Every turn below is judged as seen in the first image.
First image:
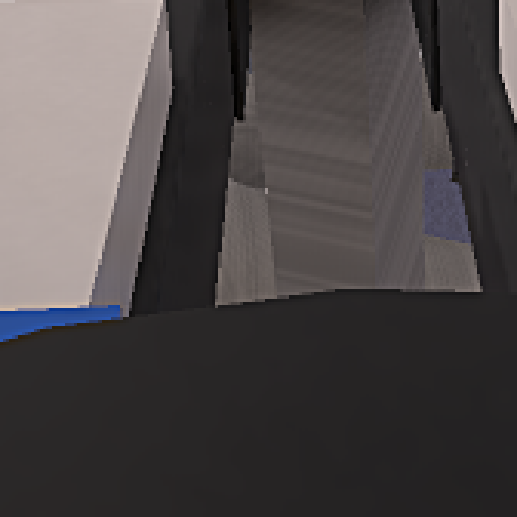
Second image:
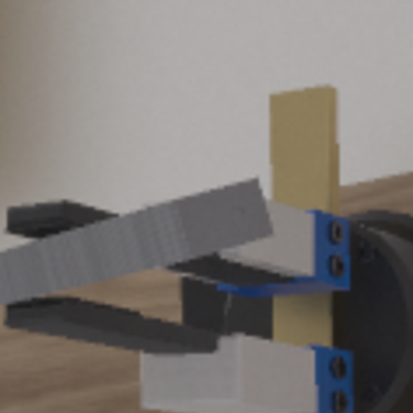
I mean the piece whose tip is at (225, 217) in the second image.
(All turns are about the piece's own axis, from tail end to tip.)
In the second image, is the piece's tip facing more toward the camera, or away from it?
toward
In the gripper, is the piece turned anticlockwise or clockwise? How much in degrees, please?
clockwise, 19°
